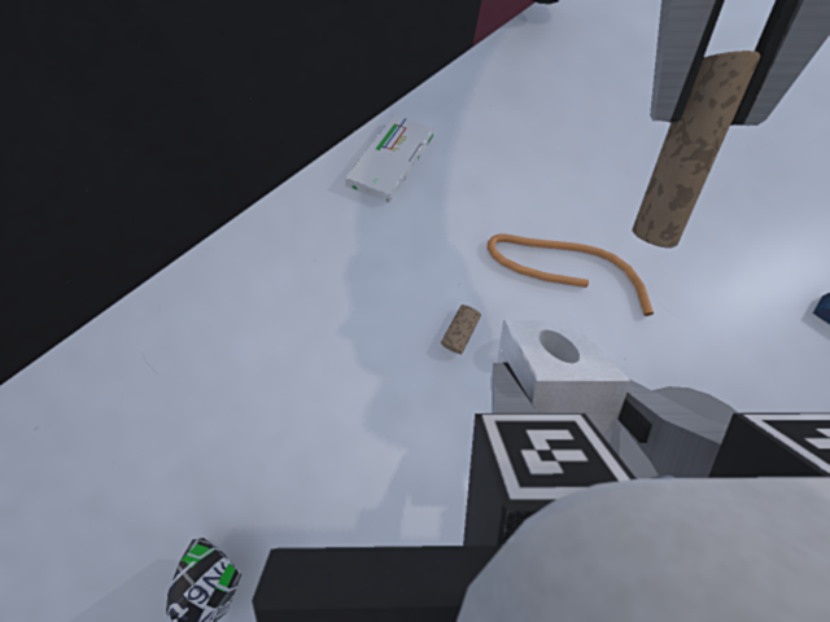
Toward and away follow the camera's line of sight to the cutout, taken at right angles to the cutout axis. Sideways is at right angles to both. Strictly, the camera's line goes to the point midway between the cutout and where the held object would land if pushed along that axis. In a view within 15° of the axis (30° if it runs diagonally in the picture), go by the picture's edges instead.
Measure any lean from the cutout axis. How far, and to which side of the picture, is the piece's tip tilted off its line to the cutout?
4° to the left
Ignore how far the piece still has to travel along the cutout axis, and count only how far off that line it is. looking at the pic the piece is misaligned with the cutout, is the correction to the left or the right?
to the left
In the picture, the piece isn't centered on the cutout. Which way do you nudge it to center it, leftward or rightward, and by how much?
Leftward, 13.6 mm
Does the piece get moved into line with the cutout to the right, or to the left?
left
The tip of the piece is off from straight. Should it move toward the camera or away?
toward
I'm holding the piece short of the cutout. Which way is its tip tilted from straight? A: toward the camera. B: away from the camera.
B
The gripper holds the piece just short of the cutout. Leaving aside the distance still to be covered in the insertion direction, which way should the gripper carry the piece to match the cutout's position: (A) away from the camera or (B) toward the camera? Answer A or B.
B
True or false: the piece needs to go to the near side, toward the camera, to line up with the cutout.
True
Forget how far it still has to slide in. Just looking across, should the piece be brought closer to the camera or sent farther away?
closer
